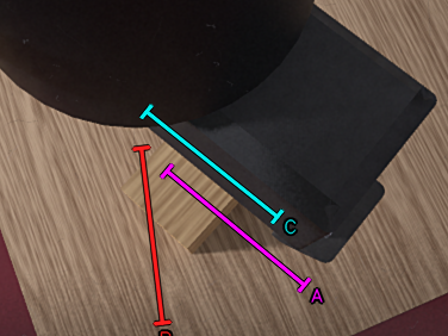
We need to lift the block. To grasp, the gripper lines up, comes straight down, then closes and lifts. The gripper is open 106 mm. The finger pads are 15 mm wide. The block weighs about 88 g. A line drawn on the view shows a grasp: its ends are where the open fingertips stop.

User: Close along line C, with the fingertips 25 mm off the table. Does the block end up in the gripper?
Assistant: Yes.
